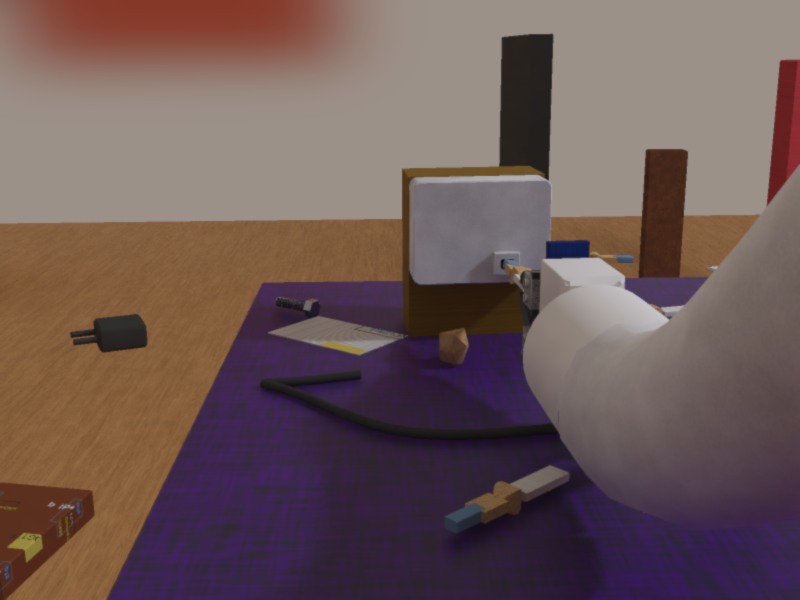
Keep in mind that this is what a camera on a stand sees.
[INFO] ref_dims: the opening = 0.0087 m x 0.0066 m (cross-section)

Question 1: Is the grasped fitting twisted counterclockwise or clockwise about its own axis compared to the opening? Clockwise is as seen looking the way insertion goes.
Clockwise
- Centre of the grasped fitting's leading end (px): [508, 263]
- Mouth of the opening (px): [507, 264]
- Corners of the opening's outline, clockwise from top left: [501, 259], [513, 259], [513, 268], [500, 269]
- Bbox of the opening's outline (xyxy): [500, 259, 513, 269]
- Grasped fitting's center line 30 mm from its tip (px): [518, 273]
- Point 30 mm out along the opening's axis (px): [516, 274]
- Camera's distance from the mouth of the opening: 64.1 cm
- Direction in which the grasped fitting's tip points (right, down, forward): [-0.09, -0.25, 0.96]
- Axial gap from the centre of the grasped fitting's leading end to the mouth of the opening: 5.5 mm
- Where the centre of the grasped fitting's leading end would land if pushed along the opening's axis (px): [507, 261]
